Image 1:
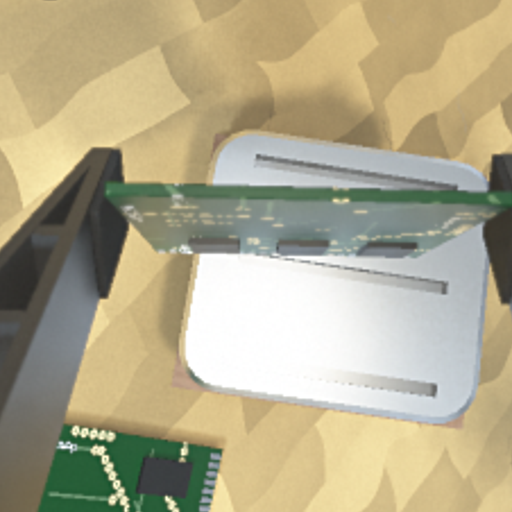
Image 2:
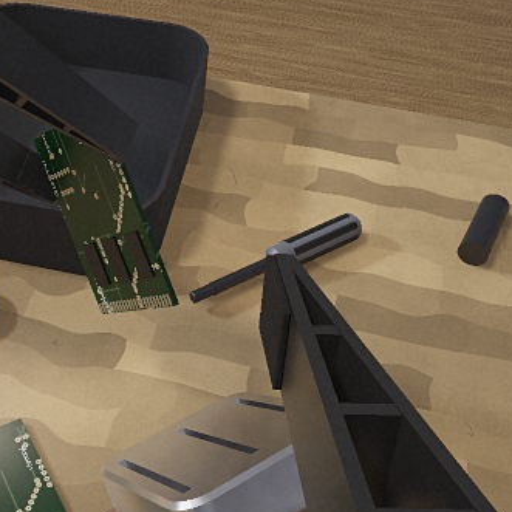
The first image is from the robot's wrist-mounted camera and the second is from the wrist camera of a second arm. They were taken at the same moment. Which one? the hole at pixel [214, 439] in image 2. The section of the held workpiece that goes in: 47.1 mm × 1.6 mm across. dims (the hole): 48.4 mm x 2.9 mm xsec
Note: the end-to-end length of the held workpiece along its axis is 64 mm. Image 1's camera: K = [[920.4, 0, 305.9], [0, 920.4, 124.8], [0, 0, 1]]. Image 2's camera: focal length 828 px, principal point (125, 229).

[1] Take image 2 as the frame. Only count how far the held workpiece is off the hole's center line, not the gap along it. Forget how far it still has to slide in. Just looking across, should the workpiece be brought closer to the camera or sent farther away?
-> closer
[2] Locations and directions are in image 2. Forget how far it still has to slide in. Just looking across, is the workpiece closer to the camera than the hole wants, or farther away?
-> farther away
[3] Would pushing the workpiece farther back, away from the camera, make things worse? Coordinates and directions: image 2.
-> Yes
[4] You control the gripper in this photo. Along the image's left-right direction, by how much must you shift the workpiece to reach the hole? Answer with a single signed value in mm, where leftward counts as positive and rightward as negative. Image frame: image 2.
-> -7.4 mm
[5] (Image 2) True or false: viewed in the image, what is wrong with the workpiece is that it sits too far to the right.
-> False
